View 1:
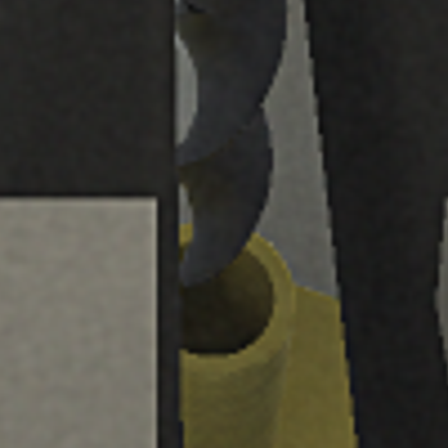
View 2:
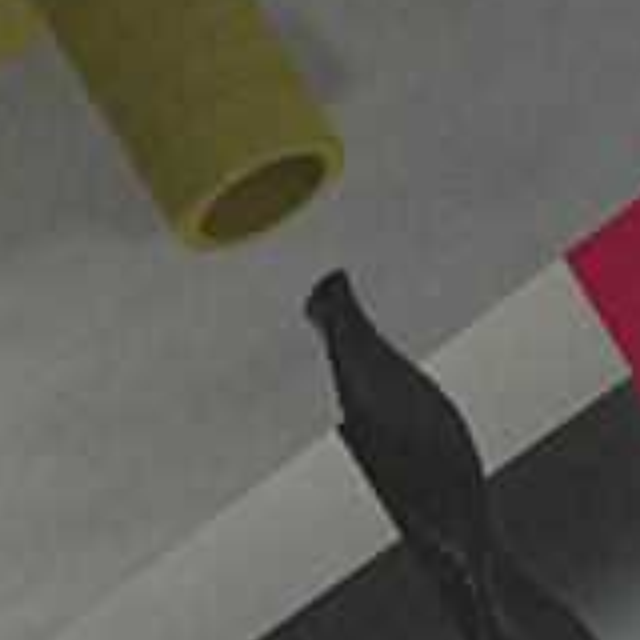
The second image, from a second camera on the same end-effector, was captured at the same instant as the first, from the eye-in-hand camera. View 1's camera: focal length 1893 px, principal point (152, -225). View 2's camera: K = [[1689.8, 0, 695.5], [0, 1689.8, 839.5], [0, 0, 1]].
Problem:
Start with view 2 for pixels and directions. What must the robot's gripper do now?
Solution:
It's lined up and straight, so push it straight in.
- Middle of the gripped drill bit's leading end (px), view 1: (214, 248)
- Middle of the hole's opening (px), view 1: (211, 296)
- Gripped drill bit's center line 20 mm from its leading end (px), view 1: (219, 145)
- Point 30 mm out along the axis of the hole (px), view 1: (219, 147)
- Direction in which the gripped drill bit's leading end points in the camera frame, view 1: [0.00, 0.64, 0.77]
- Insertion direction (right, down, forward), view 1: [0.00, 0.64, 0.77]
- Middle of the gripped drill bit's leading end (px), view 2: (325, 295)
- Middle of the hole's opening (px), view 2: (264, 198)
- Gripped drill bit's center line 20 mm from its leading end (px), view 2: (447, 494)
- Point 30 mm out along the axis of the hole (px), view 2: (448, 498)
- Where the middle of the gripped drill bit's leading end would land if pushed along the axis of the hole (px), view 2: (266, 198)
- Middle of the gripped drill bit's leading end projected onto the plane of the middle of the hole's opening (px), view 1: (211, 292)
